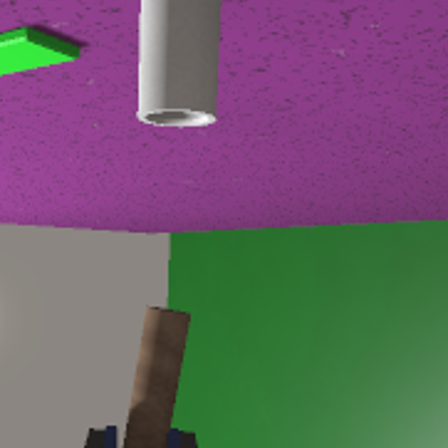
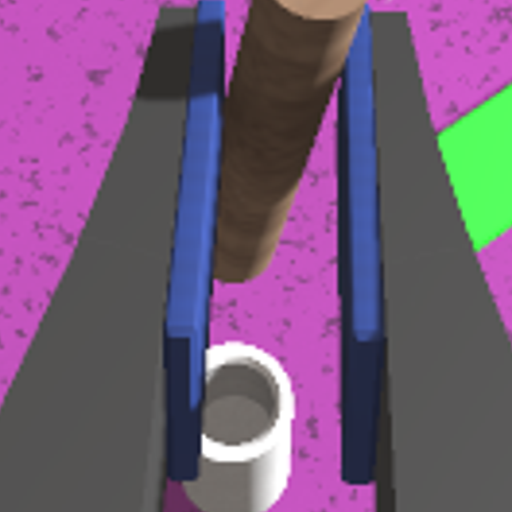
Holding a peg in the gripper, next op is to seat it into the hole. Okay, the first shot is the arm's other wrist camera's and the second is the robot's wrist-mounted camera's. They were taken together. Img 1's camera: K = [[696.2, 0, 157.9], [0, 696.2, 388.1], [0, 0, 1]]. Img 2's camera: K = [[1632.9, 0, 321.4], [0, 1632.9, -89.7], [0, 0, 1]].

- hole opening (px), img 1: (176, 118)
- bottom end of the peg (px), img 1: (169, 310)
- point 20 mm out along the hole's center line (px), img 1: (173, 233)
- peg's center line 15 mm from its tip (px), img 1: (155, 385)
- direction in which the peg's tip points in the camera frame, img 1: [0.17, -0.97, -0.17]
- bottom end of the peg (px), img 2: (232, 242)
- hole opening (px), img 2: (232, 401)
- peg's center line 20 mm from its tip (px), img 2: (260, 151)
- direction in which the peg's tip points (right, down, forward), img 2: [-0.17, 0.58, 0.80]
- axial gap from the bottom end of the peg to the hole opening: 34.3 mm
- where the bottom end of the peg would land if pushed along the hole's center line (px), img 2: (235, 364)
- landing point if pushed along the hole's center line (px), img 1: (175, 123)
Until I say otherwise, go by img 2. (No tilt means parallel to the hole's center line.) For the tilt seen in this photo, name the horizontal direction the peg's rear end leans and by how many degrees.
Right, 8°
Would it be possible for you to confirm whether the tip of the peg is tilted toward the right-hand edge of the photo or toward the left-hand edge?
It is tilted toward the left-hand edge.
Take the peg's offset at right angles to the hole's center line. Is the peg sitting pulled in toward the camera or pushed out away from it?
Pushed out away from the camera, 4.4 mm.
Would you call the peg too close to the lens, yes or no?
No
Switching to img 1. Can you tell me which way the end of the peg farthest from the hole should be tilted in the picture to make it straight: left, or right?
Right
